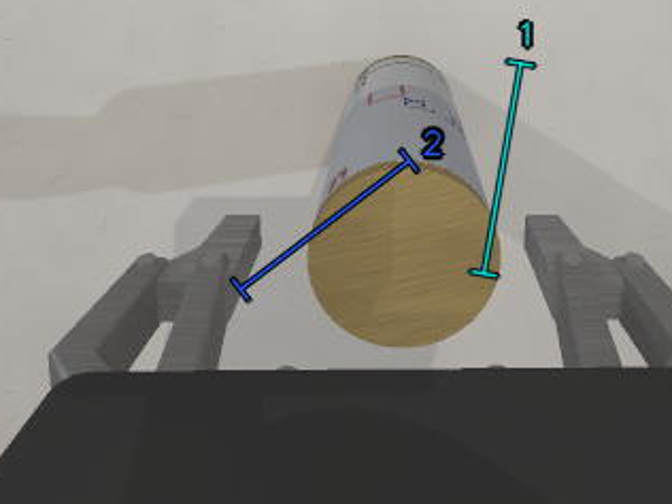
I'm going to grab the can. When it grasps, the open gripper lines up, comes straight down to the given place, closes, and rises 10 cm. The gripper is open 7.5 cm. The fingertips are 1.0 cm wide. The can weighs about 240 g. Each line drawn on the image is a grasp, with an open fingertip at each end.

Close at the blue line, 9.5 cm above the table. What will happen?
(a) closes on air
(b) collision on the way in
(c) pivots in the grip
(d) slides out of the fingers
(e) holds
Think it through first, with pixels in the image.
Open fingertips: (240, 289) and (409, 160)
Way in: a finger hits the can at (423, 233).
Answer: b
